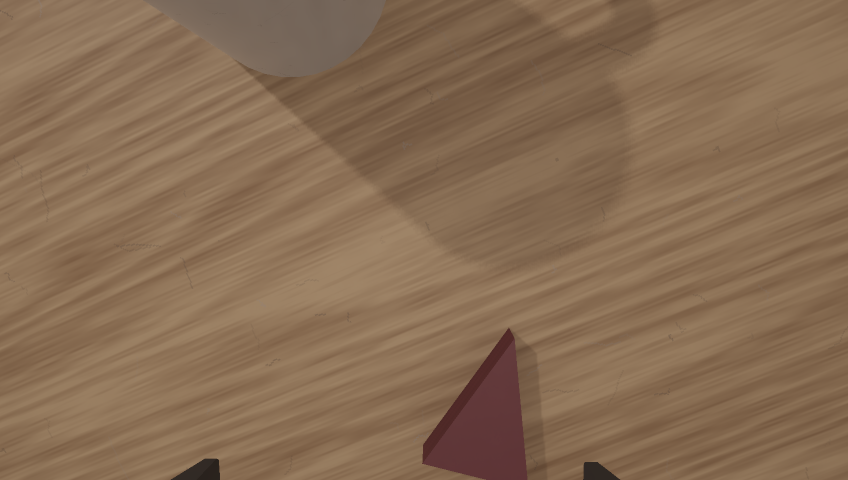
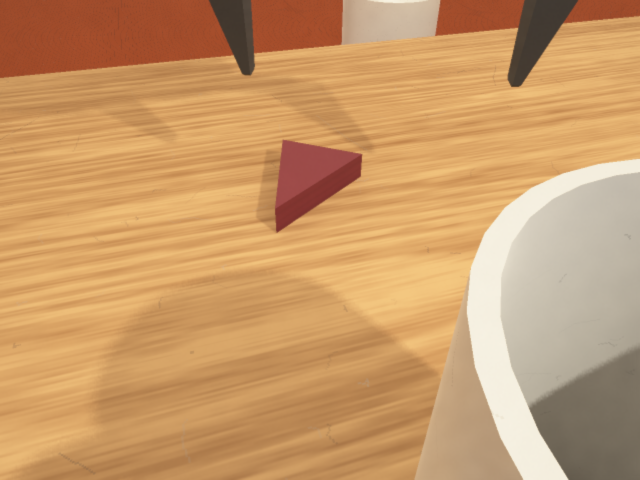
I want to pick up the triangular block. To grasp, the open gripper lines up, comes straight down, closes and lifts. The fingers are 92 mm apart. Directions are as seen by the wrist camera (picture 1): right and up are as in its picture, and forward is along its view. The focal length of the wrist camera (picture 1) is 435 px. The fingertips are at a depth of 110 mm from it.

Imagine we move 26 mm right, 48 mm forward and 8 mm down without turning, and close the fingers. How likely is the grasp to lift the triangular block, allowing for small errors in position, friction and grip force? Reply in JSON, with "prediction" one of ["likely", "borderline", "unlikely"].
{"prediction": "borderline"}
